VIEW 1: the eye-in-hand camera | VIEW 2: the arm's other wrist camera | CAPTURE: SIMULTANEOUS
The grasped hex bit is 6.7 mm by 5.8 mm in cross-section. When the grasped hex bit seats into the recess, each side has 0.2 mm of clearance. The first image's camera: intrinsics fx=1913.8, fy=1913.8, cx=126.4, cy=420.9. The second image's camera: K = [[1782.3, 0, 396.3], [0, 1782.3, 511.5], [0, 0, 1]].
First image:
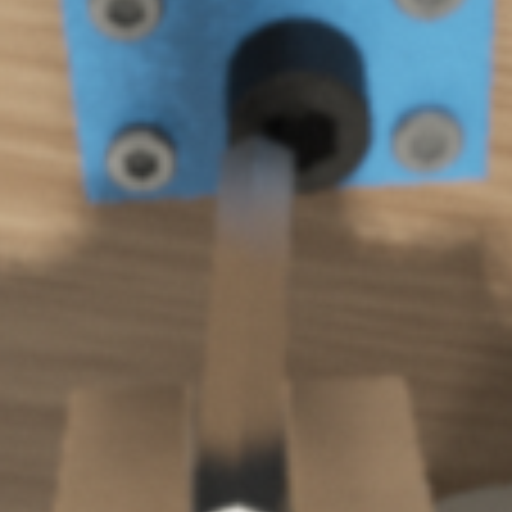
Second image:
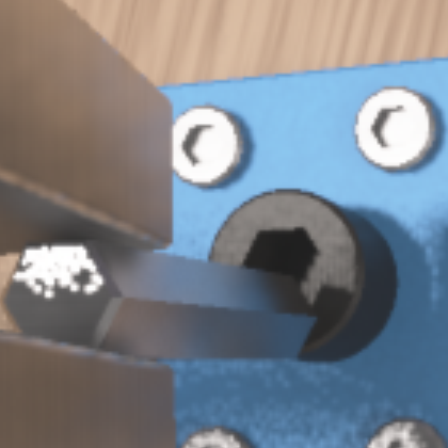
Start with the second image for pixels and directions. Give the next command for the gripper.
Swing the grasped hex bit's back end 2° toward the top of the picture and 5° away from the viewer, pivoting on its tip. Move the grasped hex bit 3.4 mm toward the top of the picture and 1.4 mm away from the viewer. Then slide it straight in.

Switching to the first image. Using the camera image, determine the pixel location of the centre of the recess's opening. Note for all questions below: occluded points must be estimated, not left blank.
(300, 138)

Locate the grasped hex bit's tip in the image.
(257, 164)

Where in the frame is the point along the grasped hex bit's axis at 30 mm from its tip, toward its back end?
(243, 435)

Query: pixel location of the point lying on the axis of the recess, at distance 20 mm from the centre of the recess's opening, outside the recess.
(312, 291)

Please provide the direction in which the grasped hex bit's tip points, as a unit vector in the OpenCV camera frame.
[0.08, -0.74, 0.67]

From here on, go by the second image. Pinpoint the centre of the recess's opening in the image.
(282, 271)

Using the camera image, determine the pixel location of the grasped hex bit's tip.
(273, 318)

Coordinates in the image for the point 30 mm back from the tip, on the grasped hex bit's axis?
(123, 305)

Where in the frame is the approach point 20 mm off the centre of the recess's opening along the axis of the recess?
(173, 236)

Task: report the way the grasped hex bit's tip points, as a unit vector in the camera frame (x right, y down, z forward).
[0.21, -0.08, 0.98]

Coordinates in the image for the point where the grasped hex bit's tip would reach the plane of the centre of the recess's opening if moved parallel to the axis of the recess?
(287, 322)

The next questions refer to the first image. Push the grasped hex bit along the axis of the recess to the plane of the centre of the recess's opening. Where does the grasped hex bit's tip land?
(256, 143)

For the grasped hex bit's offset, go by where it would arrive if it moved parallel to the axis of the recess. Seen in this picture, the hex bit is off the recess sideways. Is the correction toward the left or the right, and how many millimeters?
Toward the right, 3.7 mm

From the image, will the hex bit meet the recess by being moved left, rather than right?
No
